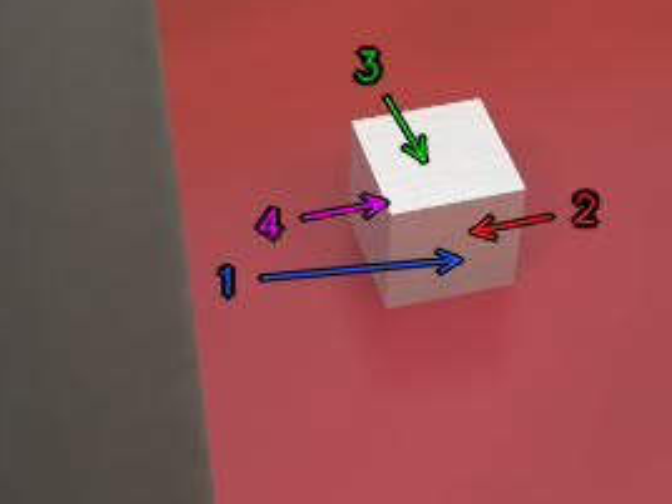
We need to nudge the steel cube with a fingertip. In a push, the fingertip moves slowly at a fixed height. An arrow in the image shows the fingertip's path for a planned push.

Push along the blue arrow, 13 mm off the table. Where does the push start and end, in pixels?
From [262, 278] to [459, 259]

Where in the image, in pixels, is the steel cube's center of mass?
[433, 203]

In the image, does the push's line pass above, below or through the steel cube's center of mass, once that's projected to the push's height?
Below it

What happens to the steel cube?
It slides, and turns counterclockwise by about 50° (seen from above).
